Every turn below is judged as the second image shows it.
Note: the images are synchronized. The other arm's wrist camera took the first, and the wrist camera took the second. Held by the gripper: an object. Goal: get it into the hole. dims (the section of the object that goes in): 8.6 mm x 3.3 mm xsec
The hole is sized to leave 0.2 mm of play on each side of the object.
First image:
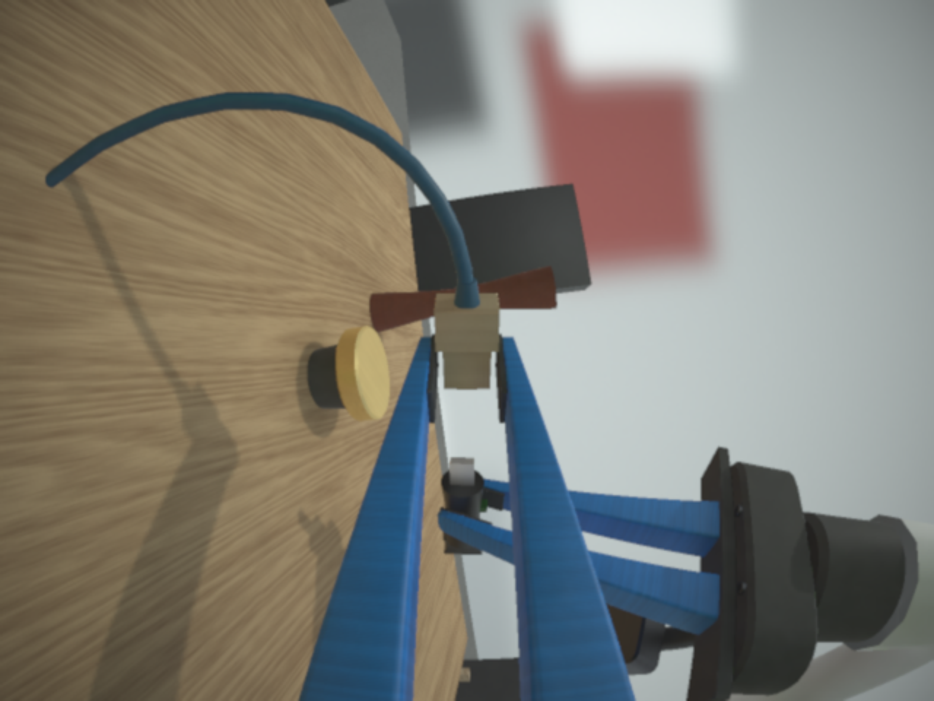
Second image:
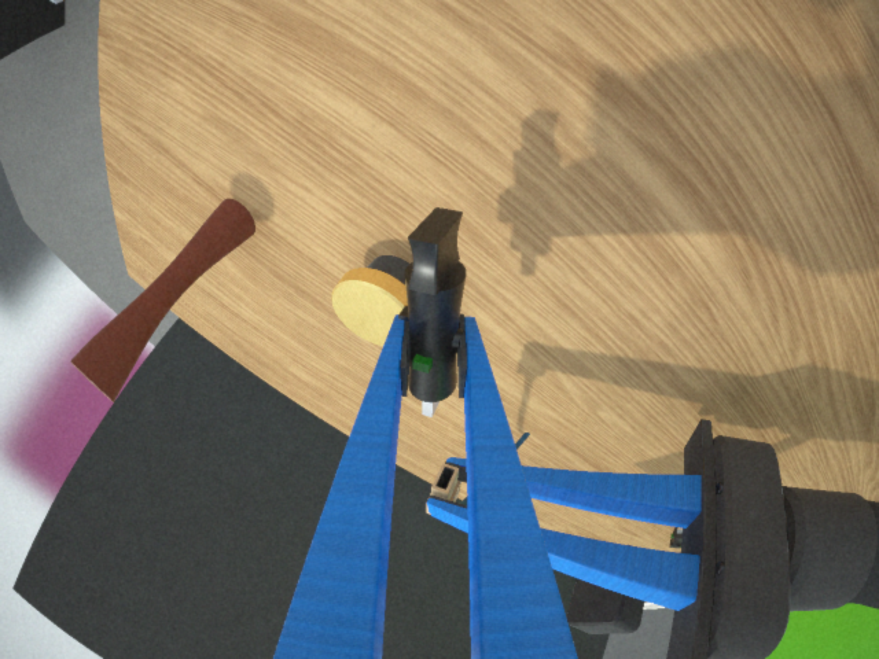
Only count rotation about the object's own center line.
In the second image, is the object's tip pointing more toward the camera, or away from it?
away

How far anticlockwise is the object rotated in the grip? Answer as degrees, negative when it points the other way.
-19
